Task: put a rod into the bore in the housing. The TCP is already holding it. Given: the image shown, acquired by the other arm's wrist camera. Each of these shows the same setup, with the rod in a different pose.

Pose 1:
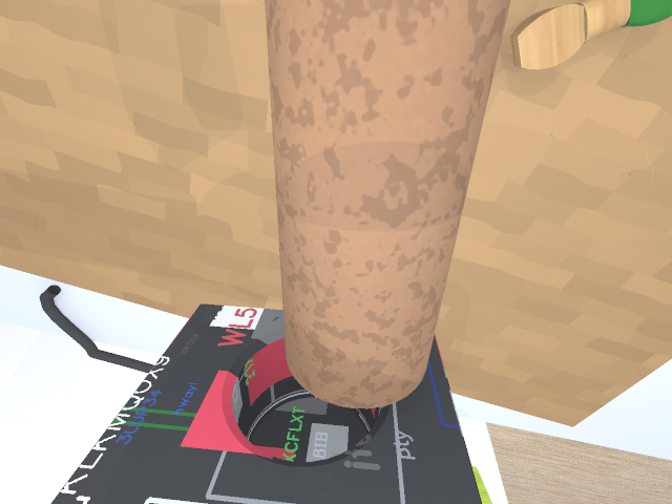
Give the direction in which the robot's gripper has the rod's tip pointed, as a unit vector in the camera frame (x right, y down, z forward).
[-0.03, 0.88, 0.47]

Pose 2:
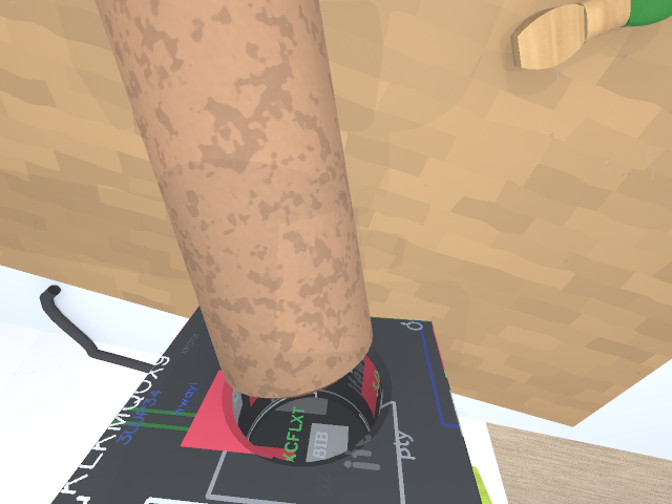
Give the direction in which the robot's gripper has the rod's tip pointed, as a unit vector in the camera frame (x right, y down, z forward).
[0.17, 0.94, 0.30]

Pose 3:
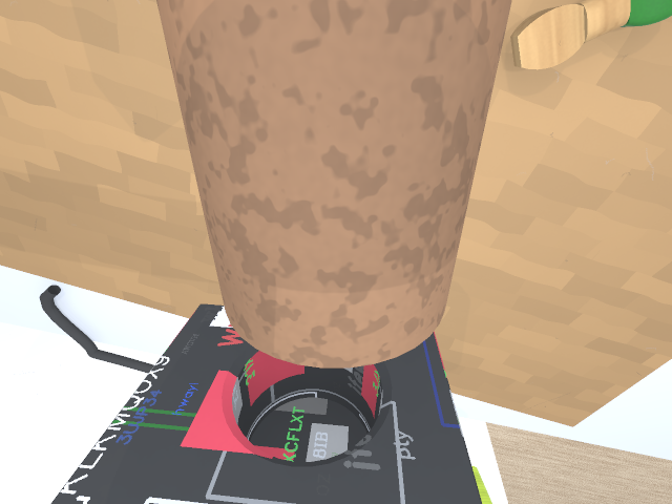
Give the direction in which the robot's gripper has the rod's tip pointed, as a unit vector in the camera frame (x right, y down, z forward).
[0.00, 0.87, 0.49]

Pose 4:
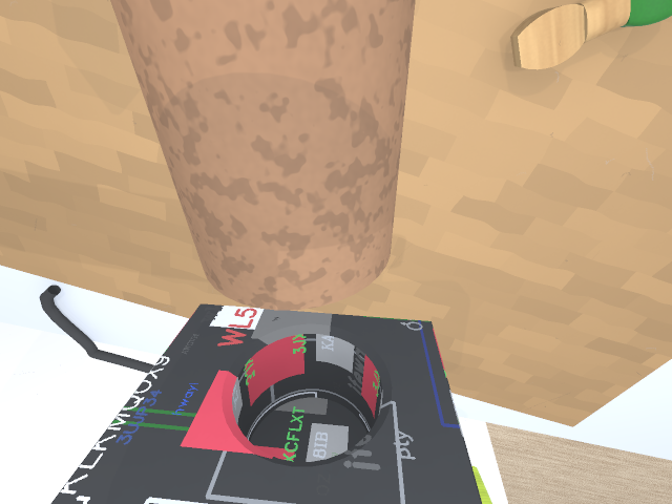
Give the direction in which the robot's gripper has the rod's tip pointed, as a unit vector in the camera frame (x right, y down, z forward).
[0.02, 0.81, 0.59]
